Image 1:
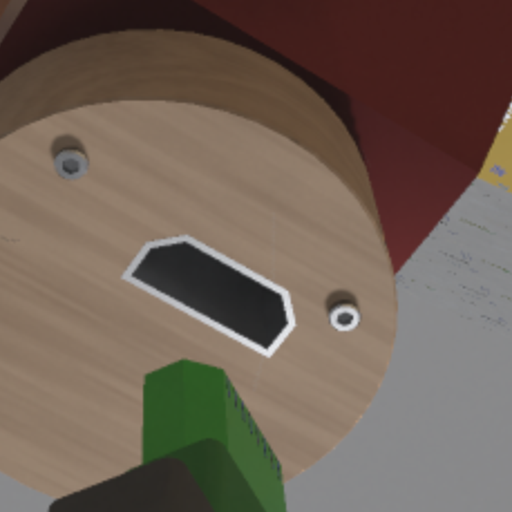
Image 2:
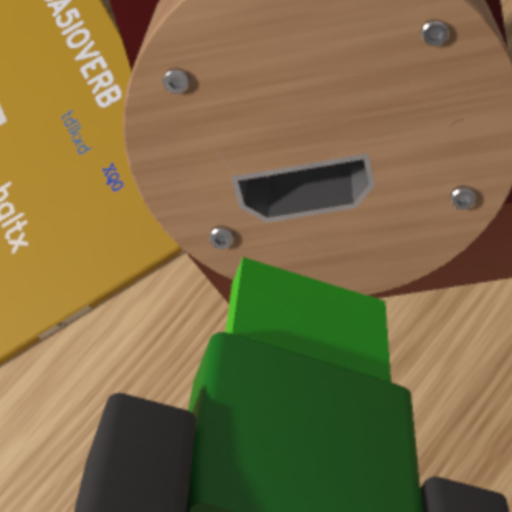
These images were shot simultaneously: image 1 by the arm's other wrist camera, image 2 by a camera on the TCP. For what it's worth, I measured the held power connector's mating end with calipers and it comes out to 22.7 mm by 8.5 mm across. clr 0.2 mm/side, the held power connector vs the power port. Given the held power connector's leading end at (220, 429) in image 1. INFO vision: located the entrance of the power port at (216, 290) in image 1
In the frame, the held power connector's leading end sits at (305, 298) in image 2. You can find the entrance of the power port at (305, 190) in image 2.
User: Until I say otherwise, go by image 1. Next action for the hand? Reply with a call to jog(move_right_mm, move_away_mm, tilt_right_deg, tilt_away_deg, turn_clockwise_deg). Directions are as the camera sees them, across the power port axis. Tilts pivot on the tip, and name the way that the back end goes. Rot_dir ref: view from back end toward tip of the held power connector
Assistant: jog(0.0, 0.1, -1, -1, -31)
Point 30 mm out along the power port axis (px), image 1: (220, 434)
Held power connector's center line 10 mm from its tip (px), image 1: (223, 490)
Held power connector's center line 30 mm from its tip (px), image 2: (298, 462)
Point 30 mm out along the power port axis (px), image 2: (305, 301)
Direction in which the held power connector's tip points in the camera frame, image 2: [0.07, -0.39, 0.92]
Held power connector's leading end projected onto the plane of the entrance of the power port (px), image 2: (305, 190)
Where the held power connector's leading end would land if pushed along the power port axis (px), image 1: (217, 290)
